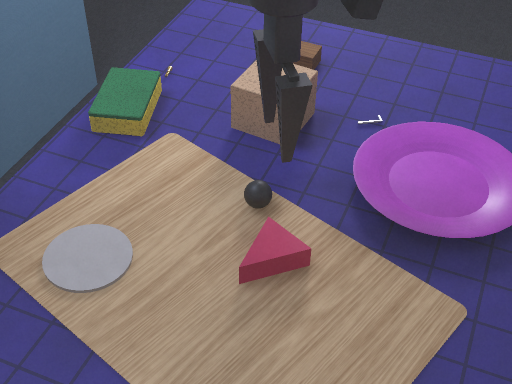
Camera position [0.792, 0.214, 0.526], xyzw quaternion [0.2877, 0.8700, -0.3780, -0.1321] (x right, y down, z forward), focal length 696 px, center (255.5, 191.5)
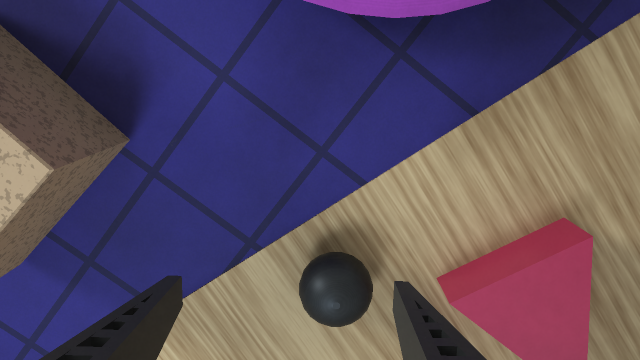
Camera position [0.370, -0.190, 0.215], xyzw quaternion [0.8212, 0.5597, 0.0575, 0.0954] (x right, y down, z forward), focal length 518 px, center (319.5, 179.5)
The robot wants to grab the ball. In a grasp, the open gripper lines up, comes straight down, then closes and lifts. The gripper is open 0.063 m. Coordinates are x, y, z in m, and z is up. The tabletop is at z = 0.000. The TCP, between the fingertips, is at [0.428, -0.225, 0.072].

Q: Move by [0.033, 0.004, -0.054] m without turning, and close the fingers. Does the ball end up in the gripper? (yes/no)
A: yes

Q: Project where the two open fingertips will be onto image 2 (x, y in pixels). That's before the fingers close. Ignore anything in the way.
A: [260, 299] and [413, 303]

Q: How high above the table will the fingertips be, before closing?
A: 0.018 m

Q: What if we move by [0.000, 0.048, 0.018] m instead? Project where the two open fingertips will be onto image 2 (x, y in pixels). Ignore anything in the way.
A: [334, 258] and [582, 264]

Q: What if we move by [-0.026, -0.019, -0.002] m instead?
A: [89, 234] and [301, 239]

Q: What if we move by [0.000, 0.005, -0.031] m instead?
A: [218, 248] and [395, 252]

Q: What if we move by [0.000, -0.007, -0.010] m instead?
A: [170, 284] and [368, 289]
